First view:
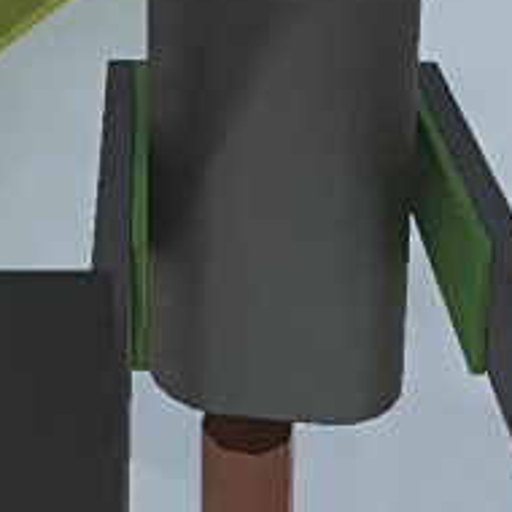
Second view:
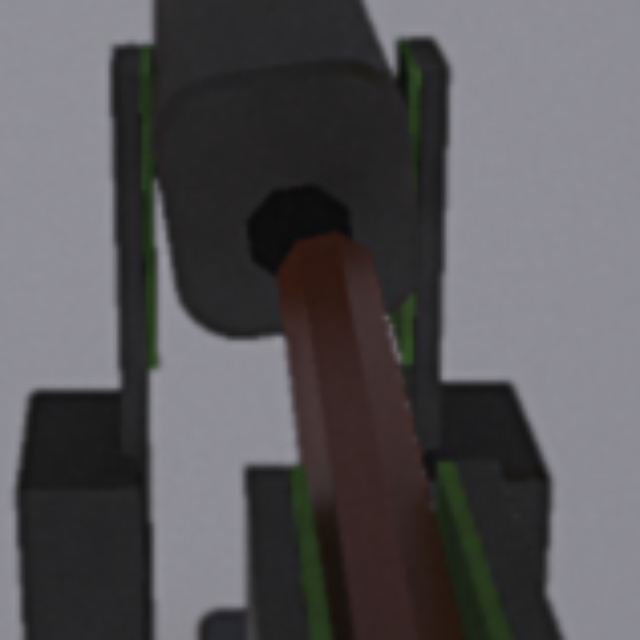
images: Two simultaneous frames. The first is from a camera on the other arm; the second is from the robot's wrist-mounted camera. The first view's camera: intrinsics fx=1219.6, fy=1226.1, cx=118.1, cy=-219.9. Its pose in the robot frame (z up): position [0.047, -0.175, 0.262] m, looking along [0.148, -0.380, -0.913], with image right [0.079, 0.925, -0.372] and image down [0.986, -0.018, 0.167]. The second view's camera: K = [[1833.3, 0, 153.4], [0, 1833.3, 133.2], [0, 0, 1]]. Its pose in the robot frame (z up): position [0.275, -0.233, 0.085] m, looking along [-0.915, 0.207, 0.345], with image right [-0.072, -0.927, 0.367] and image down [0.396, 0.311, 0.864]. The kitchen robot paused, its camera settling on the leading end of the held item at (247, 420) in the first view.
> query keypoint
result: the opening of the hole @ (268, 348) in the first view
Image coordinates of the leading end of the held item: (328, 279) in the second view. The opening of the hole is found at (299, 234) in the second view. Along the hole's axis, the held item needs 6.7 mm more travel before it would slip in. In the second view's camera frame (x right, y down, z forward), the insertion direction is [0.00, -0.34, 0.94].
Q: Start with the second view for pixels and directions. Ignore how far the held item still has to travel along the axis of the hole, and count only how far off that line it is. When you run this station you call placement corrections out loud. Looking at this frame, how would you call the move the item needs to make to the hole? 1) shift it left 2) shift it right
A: 1
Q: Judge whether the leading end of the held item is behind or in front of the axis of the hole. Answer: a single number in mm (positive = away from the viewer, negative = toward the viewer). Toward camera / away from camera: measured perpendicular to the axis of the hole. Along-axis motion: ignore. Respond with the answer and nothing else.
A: 2.0
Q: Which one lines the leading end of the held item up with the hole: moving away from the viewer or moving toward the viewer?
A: Toward
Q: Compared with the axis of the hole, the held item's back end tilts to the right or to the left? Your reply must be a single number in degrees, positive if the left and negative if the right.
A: 1
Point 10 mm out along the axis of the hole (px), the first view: (266, 437)
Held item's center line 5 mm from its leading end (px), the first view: (247, 464)
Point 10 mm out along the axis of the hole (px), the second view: (308, 278)
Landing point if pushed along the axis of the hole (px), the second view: (321, 249)
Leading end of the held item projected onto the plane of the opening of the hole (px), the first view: (248, 359)
